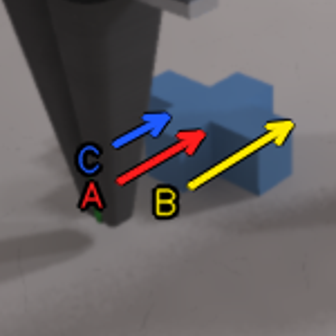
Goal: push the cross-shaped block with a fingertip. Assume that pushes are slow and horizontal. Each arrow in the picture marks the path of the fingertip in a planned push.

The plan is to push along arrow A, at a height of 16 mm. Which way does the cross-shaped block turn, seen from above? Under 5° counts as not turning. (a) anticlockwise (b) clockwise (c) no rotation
c
